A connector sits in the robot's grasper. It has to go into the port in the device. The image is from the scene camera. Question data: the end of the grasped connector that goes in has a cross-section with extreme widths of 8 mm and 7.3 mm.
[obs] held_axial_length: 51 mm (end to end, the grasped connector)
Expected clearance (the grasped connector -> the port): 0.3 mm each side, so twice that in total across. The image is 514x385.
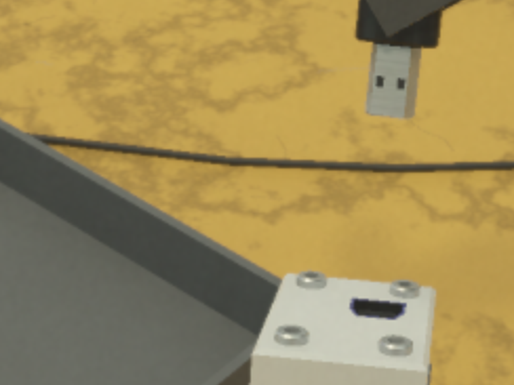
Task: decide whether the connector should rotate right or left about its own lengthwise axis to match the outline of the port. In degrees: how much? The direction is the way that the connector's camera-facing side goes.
Right, 3°

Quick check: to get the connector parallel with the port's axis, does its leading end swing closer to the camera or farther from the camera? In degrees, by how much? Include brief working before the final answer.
If it were straight, the connector would be seen about 77° from end-on
It's seen about 86° from end-on
Its tail end leans 86 - 77 = 9° farther from the camera, so its leading end points closer to the camera
Final answer: Farther, 9°

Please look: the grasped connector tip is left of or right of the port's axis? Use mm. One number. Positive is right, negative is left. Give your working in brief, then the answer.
Leading end at (388, 115), port at (377, 309)
Gap along the axis ≈ 34.4 mm
Pushed straight in, it lands at (372, 310)
Its miss has a component of 4.6 px left
Scale that way ≈ 5.81 px/mm
Offset = 4.6 / 5.81 = 0.8 mm
Final answer: -0.8

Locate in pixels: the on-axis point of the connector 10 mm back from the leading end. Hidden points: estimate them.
(395, 56)

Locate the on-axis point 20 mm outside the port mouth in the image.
(386, 197)

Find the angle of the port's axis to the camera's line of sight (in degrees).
70°

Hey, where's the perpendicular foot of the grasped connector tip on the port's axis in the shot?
(393, 115)

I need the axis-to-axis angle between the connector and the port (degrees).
9°
